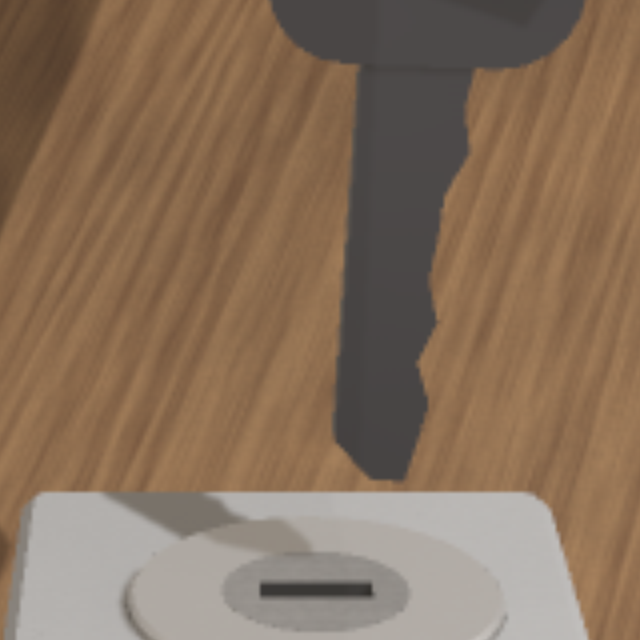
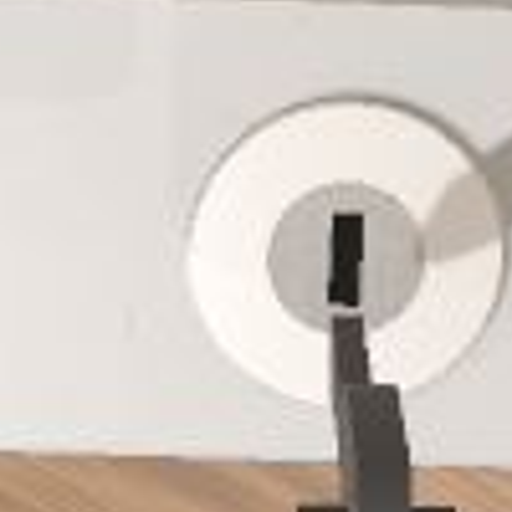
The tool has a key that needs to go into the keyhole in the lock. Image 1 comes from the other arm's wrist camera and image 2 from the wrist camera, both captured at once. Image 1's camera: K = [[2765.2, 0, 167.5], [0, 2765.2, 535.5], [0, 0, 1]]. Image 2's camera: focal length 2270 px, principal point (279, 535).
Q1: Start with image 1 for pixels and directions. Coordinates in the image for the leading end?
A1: (385, 474)

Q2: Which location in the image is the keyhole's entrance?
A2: (316, 590)

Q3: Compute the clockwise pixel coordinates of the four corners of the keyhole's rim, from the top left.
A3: (258, 582), (371, 582), (373, 599), (259, 599)

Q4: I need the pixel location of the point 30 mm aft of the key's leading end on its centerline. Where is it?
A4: (417, 77)

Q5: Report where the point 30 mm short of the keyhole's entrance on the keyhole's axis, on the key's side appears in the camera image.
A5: (324, 210)

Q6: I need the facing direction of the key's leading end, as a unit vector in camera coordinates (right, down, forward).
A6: [-0.04, 0.91, 0.40]

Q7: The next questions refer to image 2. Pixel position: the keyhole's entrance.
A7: (346, 259)

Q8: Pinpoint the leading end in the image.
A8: (344, 347)

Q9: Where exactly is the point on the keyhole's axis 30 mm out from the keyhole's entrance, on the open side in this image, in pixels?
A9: (361, 368)

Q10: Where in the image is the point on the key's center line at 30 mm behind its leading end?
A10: (362, 491)

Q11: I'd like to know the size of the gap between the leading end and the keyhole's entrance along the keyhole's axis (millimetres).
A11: 9.7 mm

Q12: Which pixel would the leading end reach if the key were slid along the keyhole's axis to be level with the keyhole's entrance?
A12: (339, 312)

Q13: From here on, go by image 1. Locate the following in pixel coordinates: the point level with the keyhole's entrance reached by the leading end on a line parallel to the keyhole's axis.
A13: (382, 592)

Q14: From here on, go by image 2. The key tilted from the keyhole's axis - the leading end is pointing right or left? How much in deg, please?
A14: 0 degrees

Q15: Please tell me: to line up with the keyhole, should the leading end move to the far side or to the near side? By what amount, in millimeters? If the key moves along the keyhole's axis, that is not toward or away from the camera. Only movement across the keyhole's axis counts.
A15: near side, 4.8 mm

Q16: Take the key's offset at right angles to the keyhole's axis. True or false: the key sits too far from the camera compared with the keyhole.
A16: True

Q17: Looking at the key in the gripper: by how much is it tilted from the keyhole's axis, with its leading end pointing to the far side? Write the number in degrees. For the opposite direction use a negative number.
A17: -3

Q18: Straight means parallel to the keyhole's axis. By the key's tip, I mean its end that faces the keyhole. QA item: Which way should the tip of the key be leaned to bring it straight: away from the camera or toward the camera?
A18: The tip should be leaned 3° away from the camera.

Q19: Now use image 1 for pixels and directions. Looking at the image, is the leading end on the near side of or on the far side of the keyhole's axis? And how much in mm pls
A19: 0.0 mm
